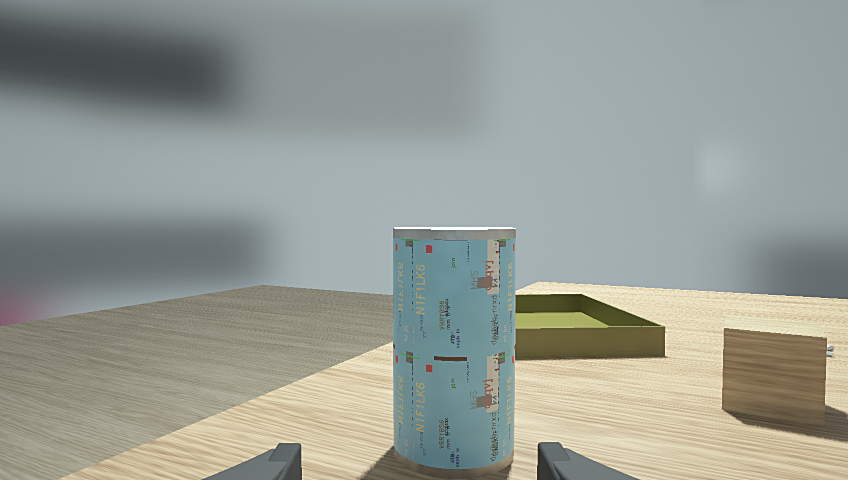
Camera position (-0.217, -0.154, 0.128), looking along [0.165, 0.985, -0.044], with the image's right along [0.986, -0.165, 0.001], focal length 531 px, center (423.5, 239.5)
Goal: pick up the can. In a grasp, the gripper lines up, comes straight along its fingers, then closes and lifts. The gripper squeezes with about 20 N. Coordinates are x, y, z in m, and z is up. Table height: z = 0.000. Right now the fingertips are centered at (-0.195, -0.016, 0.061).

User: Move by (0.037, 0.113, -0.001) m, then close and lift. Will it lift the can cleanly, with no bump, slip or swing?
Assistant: No.

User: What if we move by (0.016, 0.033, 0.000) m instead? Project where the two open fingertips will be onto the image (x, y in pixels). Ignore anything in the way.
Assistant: (358, 417) and (546, 417)

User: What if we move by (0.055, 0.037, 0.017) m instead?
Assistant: (467, 360) and (645, 360)

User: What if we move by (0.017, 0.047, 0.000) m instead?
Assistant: (357, 402) and (532, 402)

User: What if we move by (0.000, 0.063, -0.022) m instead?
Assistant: (312, 448) and (475, 448)
